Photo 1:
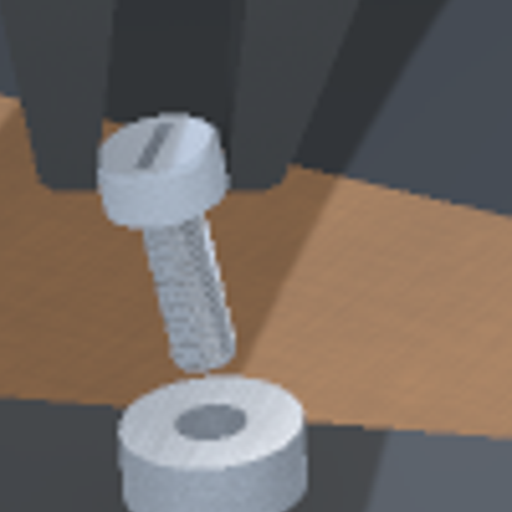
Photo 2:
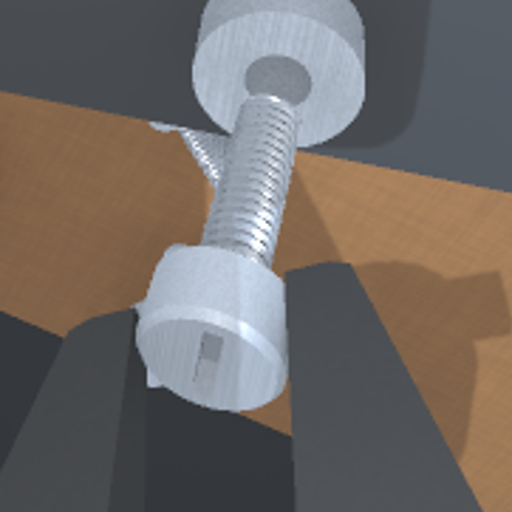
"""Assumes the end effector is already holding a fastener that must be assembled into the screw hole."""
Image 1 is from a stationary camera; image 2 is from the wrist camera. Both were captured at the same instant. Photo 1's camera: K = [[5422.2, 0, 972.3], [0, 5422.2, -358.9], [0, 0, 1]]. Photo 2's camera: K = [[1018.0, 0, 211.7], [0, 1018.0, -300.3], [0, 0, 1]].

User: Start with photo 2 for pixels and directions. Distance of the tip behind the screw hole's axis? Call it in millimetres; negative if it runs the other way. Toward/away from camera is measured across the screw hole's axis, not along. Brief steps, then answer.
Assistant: Photo 2: tip at [270, 116], screw hole at [278, 82]
Photo 1: tip at [205, 355], screw hole at [211, 422]
Let g be the gap along the axis, d the offset away from photo 2's camera, and s the offset to the right in photo 2
s ≈ -0.6 mm
In photo 2 it looks 4.1 mm out along the axis: 0.68 g + 0.74 d = 4.1
In photo 1 it looks 8.2 mm out along the axis: 0.87 g - 0.48 d - 0.11 s = 8.2
Solving: g = 8.2 mm, d = -2.0 mm
Answer: -2.0
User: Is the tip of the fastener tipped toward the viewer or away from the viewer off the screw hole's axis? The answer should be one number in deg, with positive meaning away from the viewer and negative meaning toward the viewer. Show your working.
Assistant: If it were straight, the fastener would be seen about 44° from end-on
It's seen about 49° from end-on
Its back end leans 49 - 44 = 5° away from the viewer, so its tip points toward the viewer
Answer: -5
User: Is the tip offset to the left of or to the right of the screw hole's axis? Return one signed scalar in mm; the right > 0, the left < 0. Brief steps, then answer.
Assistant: Tip at [270, 116], screw hole at [278, 82]
Gap along the axis ≈ 8.3 mm
Pushed straight in, it lands at [274, 69]
Its miss has a component of 4.7 px to the left
Scale that way ≈ 7.72 px/mm
Offset = 4.7 / 7.72 = 0.6 mm
Answer: -0.6
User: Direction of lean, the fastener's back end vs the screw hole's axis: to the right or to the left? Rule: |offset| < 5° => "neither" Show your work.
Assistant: Tip at [270, 116]
30 mm back along its center line: [208, 361]
If it were straight, that would be at [249, 352]
The difference has a component of 40.6 px to the left
At about 10.46 px/mm, that's 40.6 / 10.46 = 3.9 mm
Its back end leans asin(3.9 / 30) = 7° that way, so its tip points to the right
Answer: Left
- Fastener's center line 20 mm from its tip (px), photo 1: [172, 218]
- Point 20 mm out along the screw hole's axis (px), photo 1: [201, 278]
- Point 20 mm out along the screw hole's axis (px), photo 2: [267, 209]
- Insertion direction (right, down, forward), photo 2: [0.12, -0.37, 0.92]
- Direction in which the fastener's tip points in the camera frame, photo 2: [0.25, -0.43, 0.87]
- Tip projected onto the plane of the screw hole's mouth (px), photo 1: [209, 413]
